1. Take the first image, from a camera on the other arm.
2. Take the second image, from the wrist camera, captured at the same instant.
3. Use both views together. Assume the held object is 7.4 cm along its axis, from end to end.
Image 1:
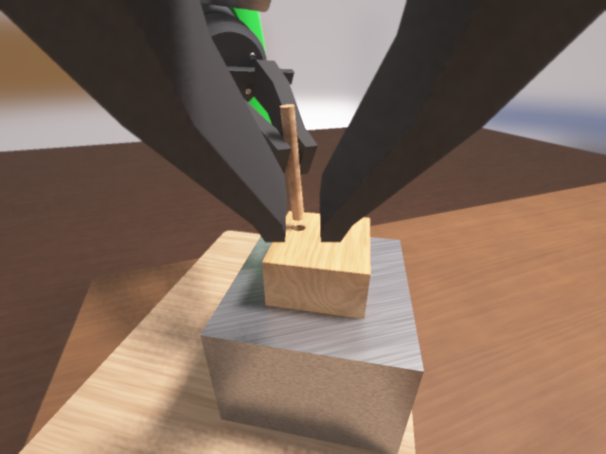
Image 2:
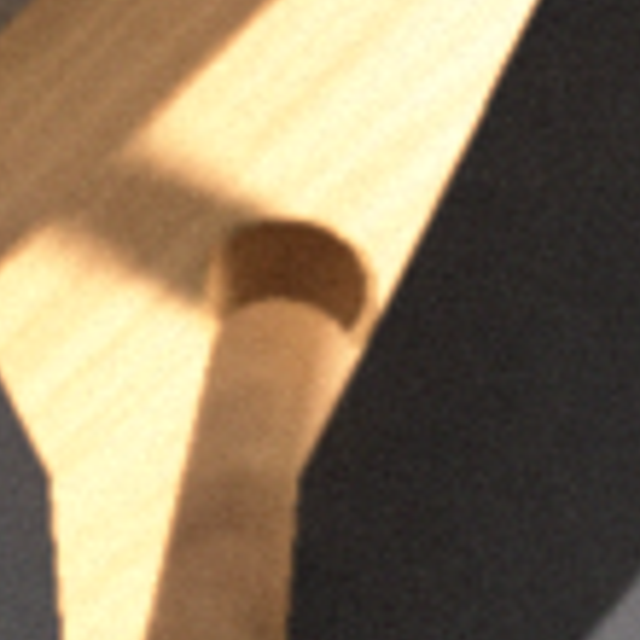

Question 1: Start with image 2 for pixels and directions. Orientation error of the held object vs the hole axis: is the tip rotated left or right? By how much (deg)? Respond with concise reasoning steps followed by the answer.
Tip at [281, 365]
20 mm back along its center line: [238, 583]
If it were straight, that would be at [275, 585]
The difference has a component of 36.5 px left
At about 20.07 px/mm, that's 36.5 / 20.07 = 1.8 mm
Its tail end leans asin(1.8 / 20) = 5° that way, so its tip points right
Final answer: Right, 5°
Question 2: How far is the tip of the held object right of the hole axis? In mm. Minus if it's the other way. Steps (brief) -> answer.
Tip at [281, 365], hole at [286, 296]
Gap along the axis ≈ 7.5 mm
Pushed straight in, it lands at [283, 292]
Its miss has a component of 2.9 px left
Scale that way ≈ 17.65 px/mm
Offset = 2.9 / 17.65 = 0.2 mm
Final answer: -0.2
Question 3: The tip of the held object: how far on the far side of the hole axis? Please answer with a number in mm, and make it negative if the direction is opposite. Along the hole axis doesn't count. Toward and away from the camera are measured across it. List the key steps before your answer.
Image 2: tip at [281, 365], hole at [286, 296]
Image 1: tip at [298, 217], hole at [298, 227]
Let g be the gap along the axis, d the offset away from image 2's camera, and s the offset to the right in image 2
s ≈ -0.2 mm
In image 2 it looks 3.7 mm out along the axis: 0.52 g + 0.86 d = 3.7
In image 1 it looks 6.6 mm out along the axis: 0.87 g - 0.42 d + 0.25 s = 6.6
Solving: g = 7.5 mm, d = -0.2 mm
Final answer: -0.2
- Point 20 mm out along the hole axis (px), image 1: [298, 201]
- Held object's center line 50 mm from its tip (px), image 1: [291, 147]
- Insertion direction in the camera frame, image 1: [0.00, 0.87, 0.49]
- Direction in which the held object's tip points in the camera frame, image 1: [0.08, 0.84, 0.53]
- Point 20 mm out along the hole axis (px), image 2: [280, 502]
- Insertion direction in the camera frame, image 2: [0.04, -0.70, 0.71]
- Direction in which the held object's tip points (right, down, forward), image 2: [0.13, -0.70, 0.70]
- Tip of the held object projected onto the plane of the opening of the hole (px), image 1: [298, 227]
